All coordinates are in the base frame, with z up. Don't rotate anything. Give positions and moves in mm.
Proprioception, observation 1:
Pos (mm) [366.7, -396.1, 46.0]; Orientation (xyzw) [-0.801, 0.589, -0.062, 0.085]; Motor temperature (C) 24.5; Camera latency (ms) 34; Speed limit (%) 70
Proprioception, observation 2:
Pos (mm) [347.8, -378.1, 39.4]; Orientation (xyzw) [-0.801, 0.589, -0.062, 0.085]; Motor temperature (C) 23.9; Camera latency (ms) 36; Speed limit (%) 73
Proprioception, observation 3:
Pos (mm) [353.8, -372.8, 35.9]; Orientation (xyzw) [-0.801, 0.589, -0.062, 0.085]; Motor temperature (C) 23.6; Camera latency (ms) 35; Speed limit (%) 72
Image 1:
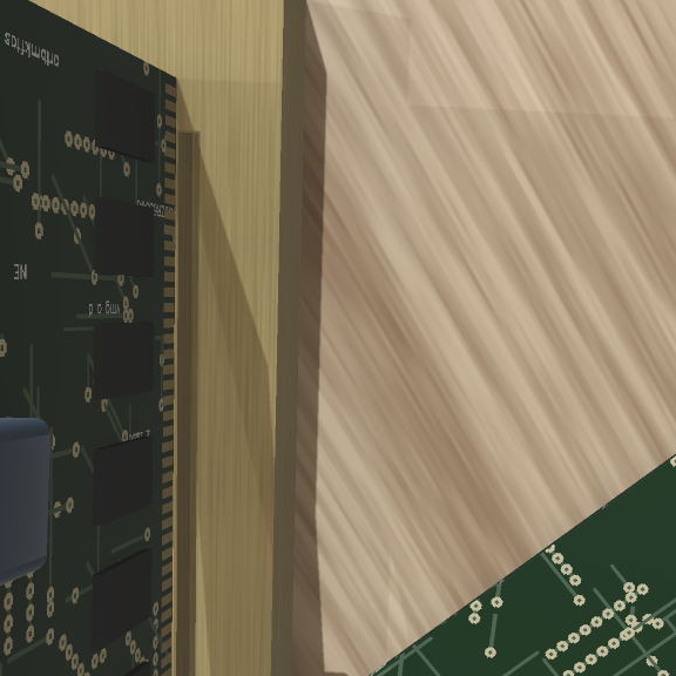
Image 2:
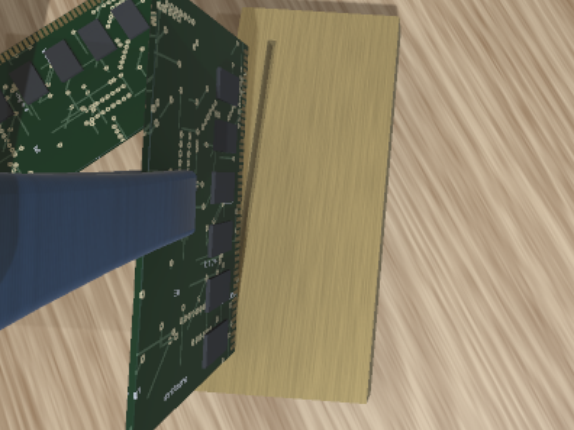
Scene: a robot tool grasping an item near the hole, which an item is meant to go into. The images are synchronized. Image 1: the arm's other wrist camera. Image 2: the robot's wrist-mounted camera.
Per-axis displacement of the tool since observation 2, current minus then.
[6.0, 5.3, -3.5]
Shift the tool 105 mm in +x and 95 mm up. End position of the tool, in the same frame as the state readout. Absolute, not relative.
[458.8, -372.8, 130.9]
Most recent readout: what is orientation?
[-0.801, 0.589, -0.062, 0.085]
